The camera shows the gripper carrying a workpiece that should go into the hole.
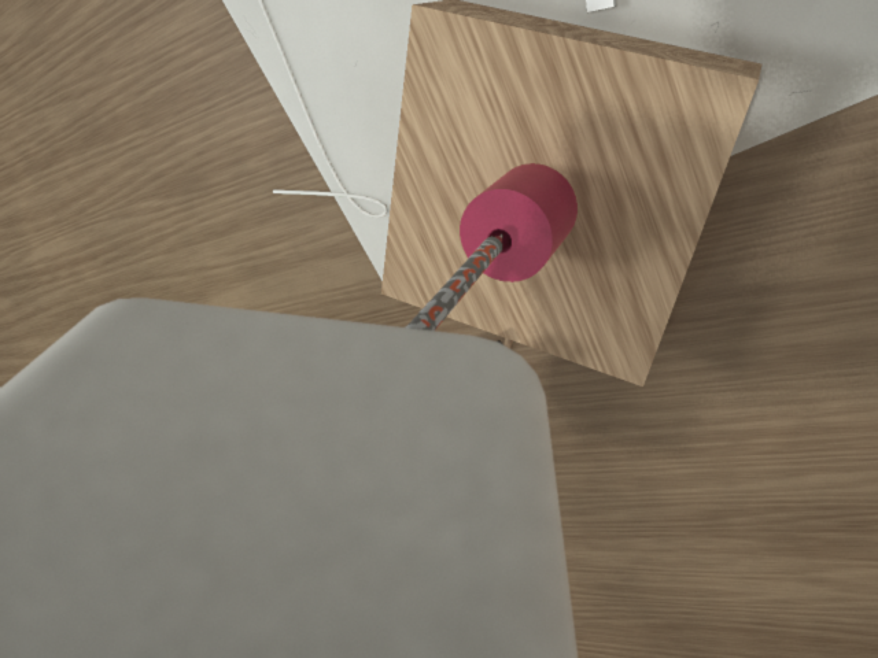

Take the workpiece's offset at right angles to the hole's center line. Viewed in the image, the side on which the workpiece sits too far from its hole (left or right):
Right
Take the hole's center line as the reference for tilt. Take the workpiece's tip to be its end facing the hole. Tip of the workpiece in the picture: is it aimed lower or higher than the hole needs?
higher
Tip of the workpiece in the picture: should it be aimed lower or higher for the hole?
lower
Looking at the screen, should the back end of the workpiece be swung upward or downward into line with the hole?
upward
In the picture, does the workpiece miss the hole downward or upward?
It misses upward in the picture.
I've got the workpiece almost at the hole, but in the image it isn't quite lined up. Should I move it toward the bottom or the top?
bottom
